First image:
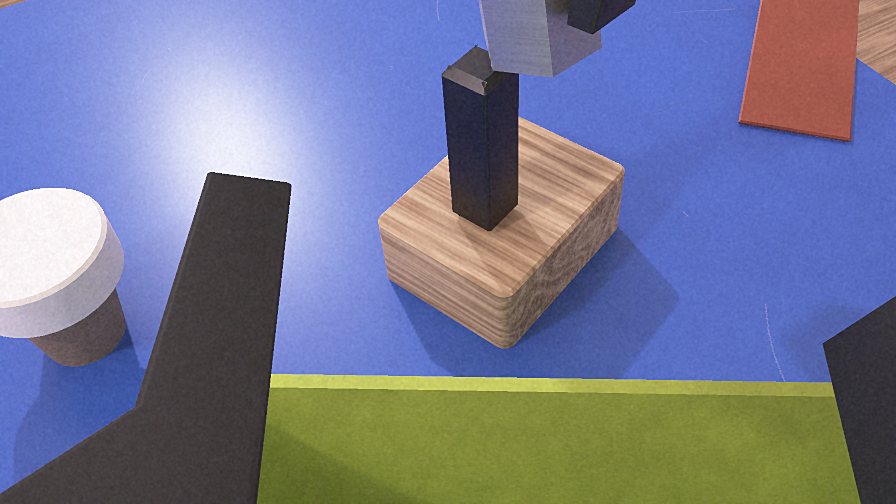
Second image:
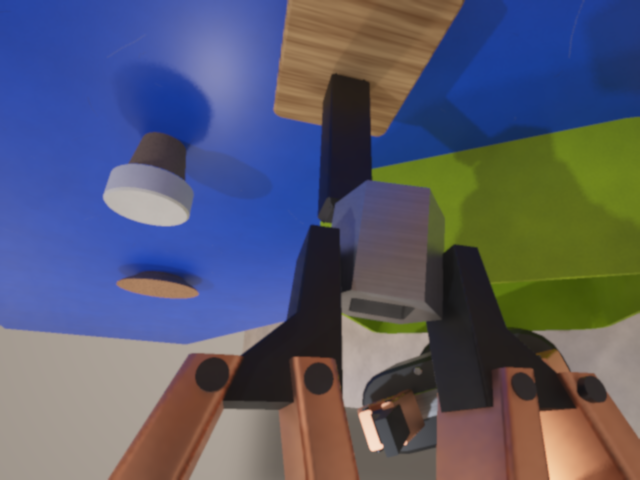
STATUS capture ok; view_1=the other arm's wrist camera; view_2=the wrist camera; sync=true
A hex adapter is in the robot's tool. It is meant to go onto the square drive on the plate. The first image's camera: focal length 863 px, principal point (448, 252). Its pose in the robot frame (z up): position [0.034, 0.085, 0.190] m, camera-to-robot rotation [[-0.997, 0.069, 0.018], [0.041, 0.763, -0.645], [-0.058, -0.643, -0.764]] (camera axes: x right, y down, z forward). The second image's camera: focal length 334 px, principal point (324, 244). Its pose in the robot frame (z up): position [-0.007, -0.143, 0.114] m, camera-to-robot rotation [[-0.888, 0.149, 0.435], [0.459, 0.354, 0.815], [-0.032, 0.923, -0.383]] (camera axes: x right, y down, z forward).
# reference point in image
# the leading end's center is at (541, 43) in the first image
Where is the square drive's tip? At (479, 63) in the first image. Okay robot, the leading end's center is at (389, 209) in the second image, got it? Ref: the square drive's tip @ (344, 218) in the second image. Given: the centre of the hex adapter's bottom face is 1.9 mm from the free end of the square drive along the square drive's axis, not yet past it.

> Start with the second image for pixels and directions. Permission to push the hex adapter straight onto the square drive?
Not yet. Swing the hex adapter's back end 7.5 deg right, pivoting on its leading end. Twist it 15.1 deg clockwise, as seen from its back end. Shift the hex adapter 11.9 mm left and 7.4 mm farther from the camera. Then guide it straight on.
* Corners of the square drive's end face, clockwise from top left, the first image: (446, 66), (475, 42), (513, 59), (484, 84)
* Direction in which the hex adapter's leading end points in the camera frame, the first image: [0.17, 0.68, 0.71]
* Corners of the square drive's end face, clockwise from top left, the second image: (330, 206), (368, 212), (355, 228), (321, 223)
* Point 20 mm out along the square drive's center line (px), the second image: (343, 288)
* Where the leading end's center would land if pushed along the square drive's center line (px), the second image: (389, 203)
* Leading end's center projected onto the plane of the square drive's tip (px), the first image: (541, 50)
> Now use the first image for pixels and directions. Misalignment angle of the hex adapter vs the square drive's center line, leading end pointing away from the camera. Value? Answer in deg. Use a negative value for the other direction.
-3.5
